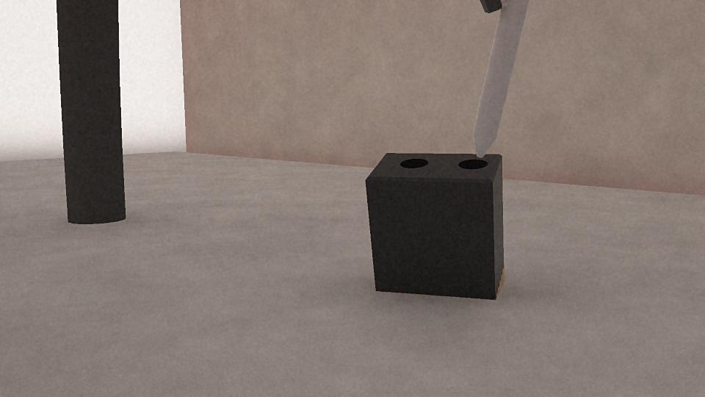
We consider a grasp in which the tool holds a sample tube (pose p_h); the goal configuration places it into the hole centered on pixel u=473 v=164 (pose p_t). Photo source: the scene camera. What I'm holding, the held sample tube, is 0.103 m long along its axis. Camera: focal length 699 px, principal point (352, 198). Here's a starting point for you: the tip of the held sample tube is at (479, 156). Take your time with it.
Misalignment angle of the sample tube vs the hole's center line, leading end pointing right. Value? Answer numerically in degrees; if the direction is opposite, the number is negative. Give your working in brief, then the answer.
Leading end at (479, 156)
50 mm back along its center line: (504, 50)
If it were straight, that would be at (476, 50)
The difference has a component of 27.7 px right
At about 2.29 px/mm, that's 27.7 / 2.29 = 12.1 mm
Its tail end leans asin(12.1 / 50) = 14° that way, so its leading end points left
Answer: -14
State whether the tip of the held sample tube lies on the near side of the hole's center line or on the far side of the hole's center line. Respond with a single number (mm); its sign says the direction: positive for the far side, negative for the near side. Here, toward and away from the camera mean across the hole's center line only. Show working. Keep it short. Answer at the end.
Leading end at (479, 156), hole at (473, 164)
Gap along the axis ≈ 8.6 mm
Pushed straight in, it lands at (480, 173)
Its miss has a component of 10.0 px to the near side
Scale that way ≈ 0.72 px/mm
Offset = 10.0 / 0.72 = 13.9 mm
Answer: -13.9
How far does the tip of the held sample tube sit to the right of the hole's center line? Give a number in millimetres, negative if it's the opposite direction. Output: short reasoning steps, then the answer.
Leading end at (479, 156), hole at (473, 164)
Gap along the axis ≈ 8.6 mm
Pushed straight in, it lands at (480, 173)
Its miss has a component of 6.9 px right
Scale that way ≈ 2.09 px/mm
Offset = 6.9 / 2.09 = 3.3 mm
Answer: +3.3
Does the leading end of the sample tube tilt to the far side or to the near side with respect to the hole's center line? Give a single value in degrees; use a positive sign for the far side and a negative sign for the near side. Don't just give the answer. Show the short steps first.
If it were straight, the sample tube would be seen about 71° from end-on
It's seen about 75° from end-on
Its tail end leans 75 - 71 = 4° to the far side, so its leading end points to the near side
Answer: -4
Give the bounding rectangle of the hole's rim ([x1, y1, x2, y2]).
[458, 159, 487, 169]
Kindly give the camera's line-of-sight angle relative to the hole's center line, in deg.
70°
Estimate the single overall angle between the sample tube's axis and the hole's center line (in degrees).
14°
